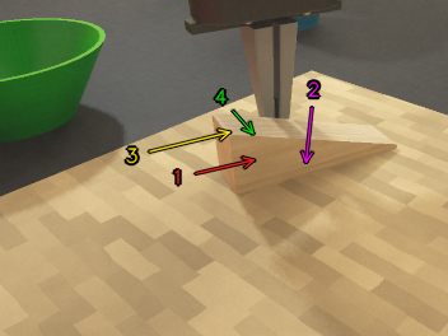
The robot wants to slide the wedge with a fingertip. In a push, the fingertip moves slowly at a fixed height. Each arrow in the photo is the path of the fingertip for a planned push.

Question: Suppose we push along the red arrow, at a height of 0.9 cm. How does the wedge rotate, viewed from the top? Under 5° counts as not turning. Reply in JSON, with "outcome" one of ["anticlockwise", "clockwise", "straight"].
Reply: {"outcome": "straight"}
